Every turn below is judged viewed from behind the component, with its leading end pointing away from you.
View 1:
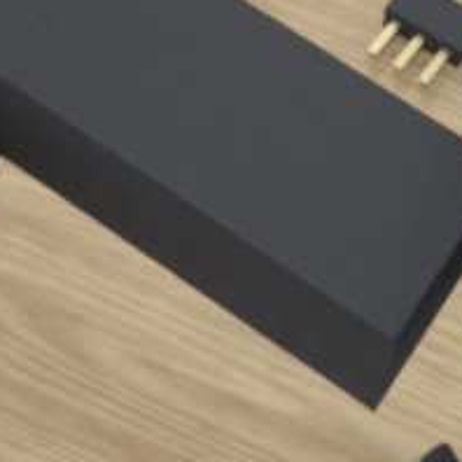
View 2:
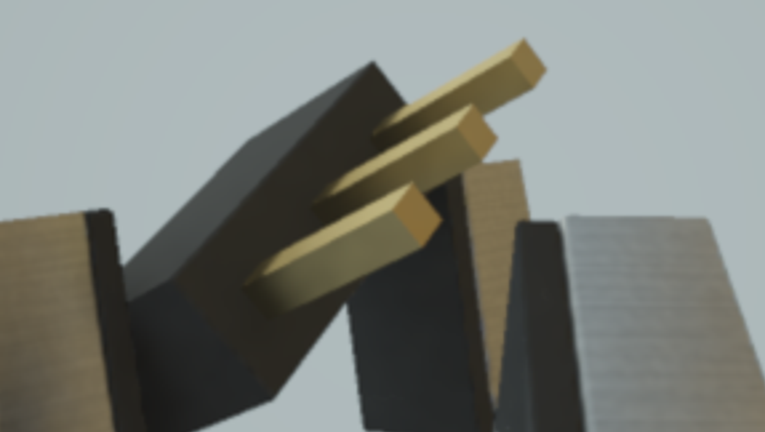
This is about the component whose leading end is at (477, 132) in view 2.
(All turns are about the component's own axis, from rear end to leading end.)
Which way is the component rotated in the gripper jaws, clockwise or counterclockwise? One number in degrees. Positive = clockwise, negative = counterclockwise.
31
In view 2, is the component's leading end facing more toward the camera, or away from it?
toward
